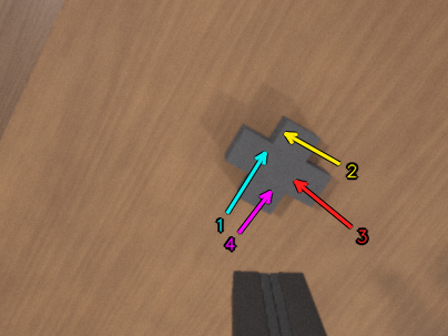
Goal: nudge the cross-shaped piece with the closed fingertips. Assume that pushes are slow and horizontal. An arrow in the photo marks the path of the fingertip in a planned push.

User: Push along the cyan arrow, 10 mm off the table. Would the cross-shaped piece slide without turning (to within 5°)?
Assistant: No
